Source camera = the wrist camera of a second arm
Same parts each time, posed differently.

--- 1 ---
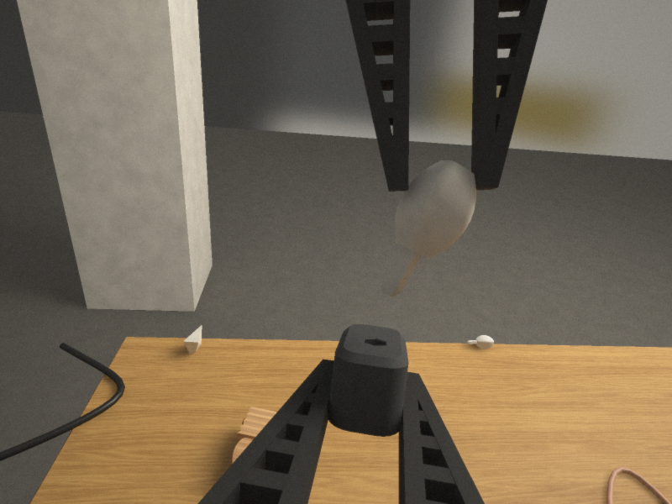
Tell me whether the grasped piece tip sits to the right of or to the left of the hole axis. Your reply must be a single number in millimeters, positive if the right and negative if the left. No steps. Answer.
1
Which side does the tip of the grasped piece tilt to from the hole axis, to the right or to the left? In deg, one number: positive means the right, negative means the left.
-22
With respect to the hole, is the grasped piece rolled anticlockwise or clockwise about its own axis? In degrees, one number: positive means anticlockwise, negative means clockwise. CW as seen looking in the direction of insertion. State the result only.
22
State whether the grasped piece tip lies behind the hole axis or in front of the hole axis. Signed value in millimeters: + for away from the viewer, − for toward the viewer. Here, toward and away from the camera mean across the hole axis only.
0
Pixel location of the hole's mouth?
(375, 341)
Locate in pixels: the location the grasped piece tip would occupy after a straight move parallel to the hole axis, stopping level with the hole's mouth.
(381, 342)
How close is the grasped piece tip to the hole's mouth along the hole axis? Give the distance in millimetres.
11 mm

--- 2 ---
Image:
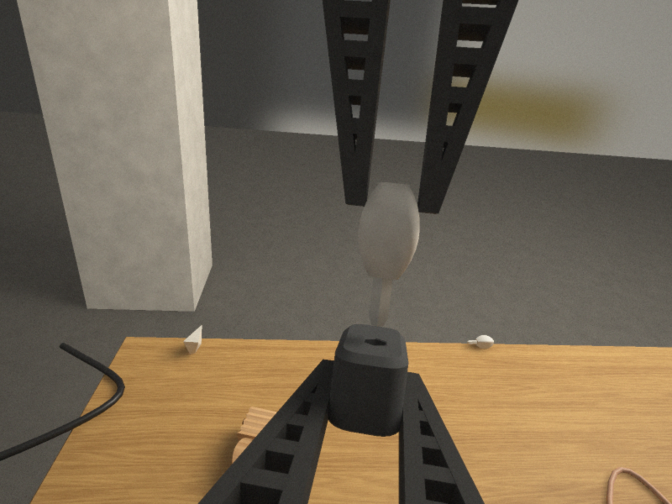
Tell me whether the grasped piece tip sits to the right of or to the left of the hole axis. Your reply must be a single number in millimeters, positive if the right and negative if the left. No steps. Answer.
0
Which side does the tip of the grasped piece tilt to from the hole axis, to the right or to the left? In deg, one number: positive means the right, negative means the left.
0
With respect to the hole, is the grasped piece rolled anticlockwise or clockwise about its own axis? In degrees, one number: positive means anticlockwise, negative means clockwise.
0
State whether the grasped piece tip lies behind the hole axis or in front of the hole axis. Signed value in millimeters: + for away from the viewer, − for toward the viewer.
0
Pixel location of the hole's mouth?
(375, 341)
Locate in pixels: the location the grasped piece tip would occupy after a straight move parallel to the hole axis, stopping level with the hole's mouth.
(375, 341)
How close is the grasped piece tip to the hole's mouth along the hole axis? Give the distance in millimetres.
4 mm

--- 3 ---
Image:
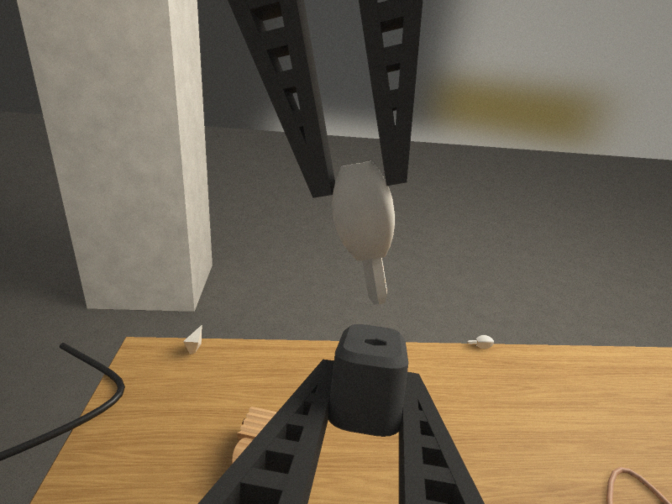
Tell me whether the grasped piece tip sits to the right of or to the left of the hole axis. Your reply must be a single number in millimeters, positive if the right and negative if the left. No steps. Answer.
0
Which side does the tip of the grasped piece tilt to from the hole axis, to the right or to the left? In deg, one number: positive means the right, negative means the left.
15
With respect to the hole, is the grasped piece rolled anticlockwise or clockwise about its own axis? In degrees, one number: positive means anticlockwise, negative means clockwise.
0
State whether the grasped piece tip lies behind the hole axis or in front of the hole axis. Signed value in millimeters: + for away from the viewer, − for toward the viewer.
2
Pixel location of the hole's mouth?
(375, 341)
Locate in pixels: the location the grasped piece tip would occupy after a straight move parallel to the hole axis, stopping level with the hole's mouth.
(374, 339)
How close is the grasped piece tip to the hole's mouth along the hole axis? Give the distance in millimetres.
9 mm

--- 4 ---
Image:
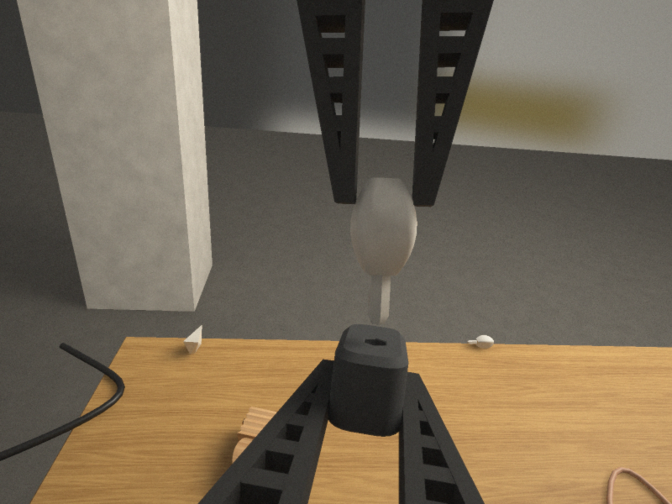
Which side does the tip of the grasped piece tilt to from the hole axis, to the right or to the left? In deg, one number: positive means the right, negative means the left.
4
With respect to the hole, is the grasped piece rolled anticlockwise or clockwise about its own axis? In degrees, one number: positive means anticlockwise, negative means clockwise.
14
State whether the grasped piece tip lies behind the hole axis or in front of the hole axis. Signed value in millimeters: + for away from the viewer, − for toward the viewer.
-2
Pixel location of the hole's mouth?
(375, 341)
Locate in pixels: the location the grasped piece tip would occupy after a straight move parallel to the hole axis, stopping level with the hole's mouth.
(375, 344)
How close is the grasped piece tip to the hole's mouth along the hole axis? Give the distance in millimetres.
5 mm

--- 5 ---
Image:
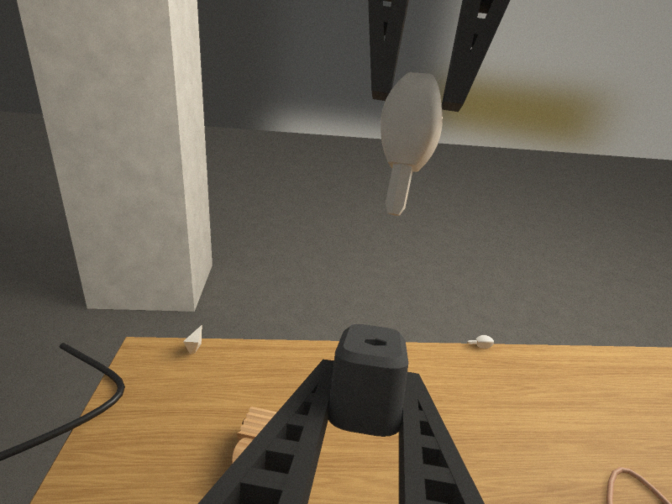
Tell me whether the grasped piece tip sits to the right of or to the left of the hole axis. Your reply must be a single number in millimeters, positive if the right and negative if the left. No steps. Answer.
1
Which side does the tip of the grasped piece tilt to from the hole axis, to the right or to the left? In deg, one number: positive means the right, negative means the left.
-5
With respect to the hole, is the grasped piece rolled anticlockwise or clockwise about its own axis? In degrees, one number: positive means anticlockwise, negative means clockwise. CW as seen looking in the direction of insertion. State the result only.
-11
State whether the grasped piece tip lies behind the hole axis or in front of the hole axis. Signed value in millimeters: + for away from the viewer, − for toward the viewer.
3
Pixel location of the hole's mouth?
(375, 341)
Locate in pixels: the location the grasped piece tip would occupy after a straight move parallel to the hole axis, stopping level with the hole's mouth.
(378, 338)
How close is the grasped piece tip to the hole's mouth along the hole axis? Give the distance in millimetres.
29 mm

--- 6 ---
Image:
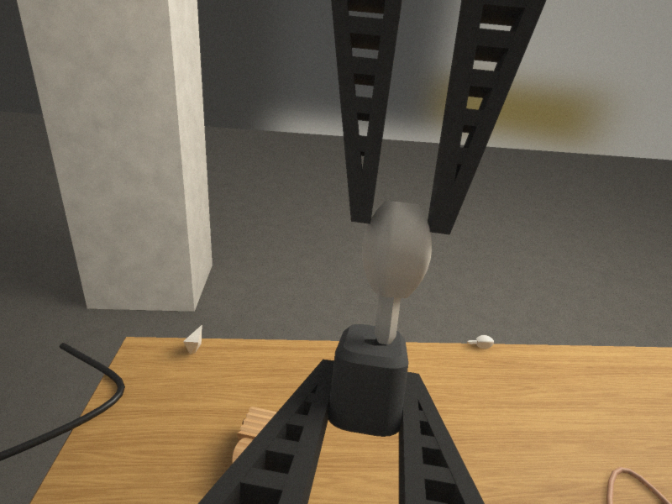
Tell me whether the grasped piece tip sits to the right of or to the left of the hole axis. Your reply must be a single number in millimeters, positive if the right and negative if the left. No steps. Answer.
2
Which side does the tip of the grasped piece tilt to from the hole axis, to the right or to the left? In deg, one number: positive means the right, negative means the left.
0
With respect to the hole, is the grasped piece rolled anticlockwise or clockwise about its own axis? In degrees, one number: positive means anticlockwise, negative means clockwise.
21
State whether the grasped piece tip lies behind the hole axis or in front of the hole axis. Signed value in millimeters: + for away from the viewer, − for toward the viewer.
0
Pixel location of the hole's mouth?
(375, 341)
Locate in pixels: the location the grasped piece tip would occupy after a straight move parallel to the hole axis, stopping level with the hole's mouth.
(384, 343)
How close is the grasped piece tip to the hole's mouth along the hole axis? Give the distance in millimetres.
0 mm

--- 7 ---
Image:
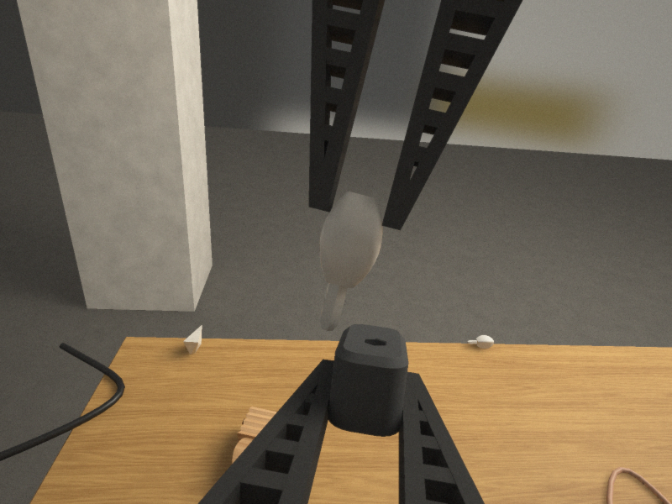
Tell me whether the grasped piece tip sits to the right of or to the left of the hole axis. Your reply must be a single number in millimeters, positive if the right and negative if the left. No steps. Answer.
-11
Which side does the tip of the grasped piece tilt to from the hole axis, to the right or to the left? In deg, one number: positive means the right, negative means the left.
-8
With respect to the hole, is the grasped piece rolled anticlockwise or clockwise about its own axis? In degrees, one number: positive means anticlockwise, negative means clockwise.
12
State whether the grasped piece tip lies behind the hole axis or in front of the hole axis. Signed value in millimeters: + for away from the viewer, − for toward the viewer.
1
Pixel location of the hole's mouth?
(375, 341)
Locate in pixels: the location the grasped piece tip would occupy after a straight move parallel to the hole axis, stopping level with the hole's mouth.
(326, 334)
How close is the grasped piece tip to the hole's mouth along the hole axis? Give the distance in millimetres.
1 mm
